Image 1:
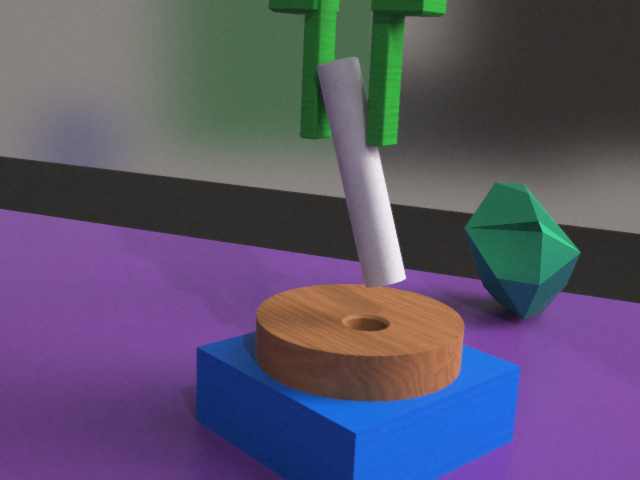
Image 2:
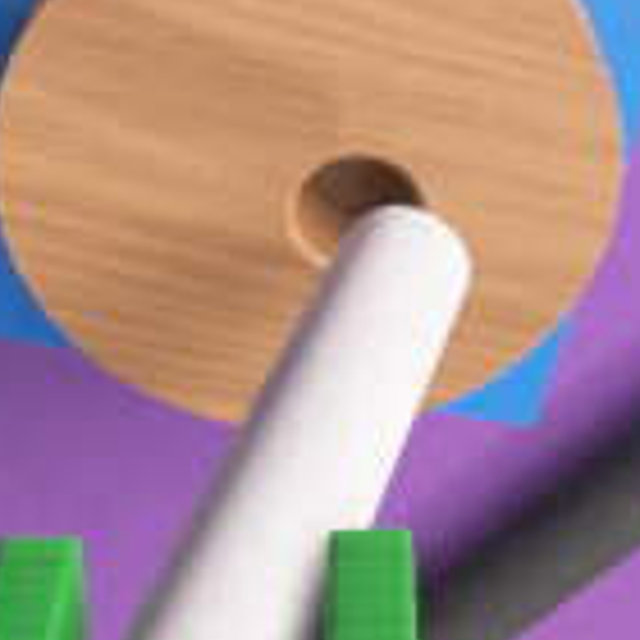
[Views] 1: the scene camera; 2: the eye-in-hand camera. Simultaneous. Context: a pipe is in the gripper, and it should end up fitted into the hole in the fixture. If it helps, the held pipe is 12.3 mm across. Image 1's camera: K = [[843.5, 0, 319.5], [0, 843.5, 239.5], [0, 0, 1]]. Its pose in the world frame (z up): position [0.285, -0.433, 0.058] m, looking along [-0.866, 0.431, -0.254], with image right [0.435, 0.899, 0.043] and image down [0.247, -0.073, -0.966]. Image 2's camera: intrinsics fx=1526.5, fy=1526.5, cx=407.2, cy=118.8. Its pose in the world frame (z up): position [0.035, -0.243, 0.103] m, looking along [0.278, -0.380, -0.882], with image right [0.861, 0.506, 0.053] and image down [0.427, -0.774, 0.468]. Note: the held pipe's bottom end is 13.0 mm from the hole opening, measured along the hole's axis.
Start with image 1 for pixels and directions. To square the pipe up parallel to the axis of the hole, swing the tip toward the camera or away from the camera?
Away
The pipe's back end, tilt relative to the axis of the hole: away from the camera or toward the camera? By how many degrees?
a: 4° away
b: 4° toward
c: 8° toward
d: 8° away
d
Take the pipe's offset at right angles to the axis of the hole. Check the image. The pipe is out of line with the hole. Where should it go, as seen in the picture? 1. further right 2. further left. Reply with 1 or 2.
2
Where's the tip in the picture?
(385, 282)
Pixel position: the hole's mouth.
(365, 322)
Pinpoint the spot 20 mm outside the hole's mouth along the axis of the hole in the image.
(369, 258)
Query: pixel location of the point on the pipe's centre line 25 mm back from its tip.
(367, 199)
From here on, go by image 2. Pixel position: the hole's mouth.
(356, 215)
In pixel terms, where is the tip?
(405, 262)
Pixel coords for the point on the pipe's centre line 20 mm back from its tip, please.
(342, 393)
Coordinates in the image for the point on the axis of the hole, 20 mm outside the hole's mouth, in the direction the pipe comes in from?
(361, 330)
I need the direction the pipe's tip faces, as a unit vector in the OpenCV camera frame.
[0.26, -0.46, 0.85]
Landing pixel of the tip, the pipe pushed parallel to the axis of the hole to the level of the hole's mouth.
(398, 192)
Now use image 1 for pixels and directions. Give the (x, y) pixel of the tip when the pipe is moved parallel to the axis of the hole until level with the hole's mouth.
(382, 323)
